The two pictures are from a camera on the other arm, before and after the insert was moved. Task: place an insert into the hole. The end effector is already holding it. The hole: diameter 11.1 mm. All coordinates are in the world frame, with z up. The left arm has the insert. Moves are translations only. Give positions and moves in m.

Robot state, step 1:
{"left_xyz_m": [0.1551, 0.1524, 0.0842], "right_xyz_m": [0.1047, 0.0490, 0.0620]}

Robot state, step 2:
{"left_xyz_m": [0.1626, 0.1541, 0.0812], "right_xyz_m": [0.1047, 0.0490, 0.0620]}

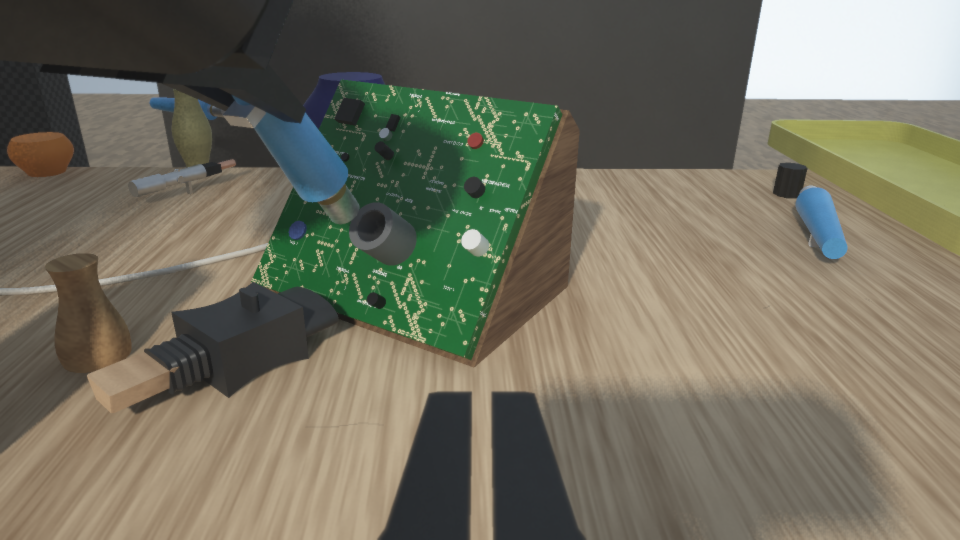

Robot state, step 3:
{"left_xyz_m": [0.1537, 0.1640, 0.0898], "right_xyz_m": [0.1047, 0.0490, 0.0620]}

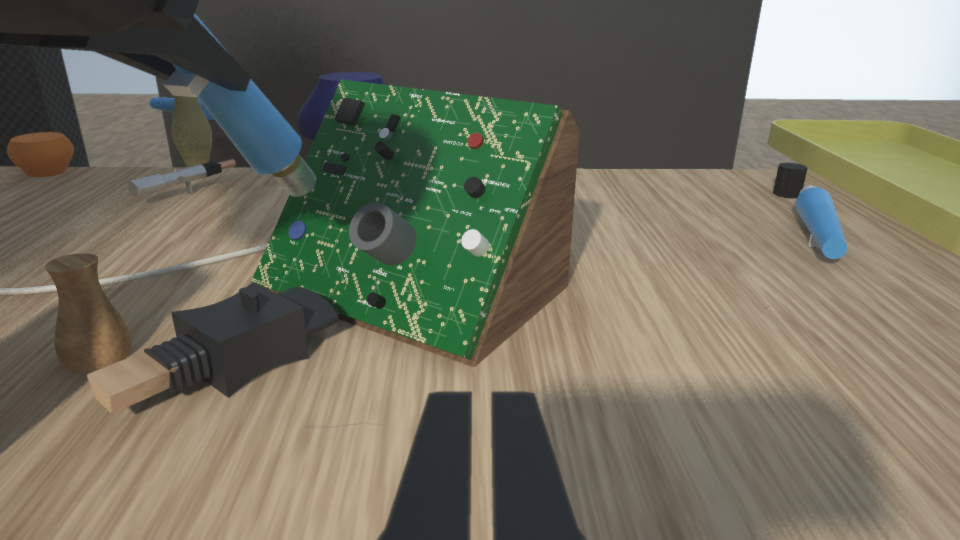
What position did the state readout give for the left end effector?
[0.1537, 0.1640, 0.0898]
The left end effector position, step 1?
[0.1551, 0.1524, 0.0842]
